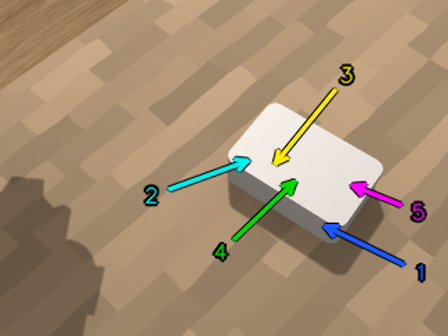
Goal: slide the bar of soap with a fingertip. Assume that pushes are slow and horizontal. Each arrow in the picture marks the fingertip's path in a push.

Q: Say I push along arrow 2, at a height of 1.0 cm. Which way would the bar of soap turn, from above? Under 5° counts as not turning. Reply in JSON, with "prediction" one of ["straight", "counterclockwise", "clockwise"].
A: {"prediction": "clockwise"}
